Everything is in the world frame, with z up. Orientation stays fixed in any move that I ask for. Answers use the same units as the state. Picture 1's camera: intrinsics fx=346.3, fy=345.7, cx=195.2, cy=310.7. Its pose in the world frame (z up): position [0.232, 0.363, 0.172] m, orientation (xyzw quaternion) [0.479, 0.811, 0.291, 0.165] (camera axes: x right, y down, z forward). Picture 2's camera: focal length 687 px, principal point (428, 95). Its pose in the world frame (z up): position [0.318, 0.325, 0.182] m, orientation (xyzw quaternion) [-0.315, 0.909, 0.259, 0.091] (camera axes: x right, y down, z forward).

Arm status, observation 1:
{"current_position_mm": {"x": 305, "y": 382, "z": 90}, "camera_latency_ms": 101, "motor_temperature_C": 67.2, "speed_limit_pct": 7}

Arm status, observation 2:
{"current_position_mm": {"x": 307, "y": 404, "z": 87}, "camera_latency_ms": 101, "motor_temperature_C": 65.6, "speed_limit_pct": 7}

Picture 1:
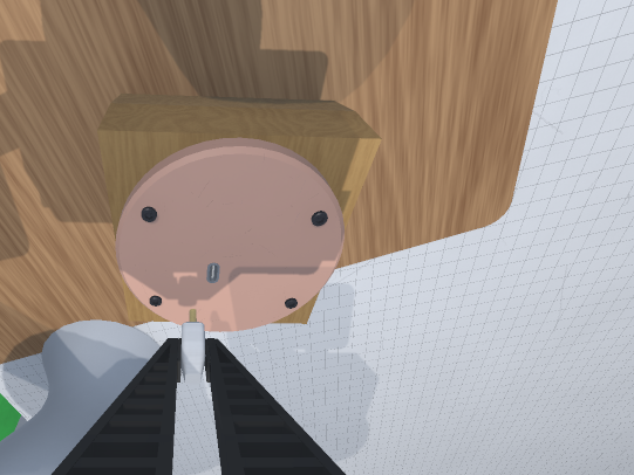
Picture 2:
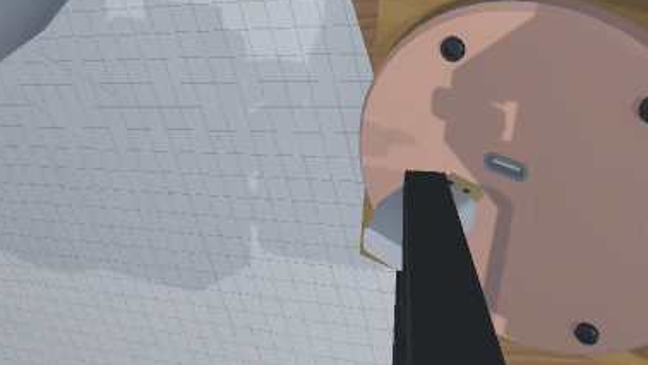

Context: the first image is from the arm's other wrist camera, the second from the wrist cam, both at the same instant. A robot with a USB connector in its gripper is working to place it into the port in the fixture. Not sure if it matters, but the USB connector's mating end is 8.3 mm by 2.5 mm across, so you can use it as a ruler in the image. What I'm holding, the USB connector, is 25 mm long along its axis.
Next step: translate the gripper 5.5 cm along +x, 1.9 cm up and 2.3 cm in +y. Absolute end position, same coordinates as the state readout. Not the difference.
{"x": 362, "y": 427, "z": 106}

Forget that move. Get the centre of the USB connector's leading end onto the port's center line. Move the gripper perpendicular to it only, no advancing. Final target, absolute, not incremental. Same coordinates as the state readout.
{"x": 303, "y": 411, "z": 87}

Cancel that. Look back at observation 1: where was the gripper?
{"x": 305, "y": 382, "z": 90}
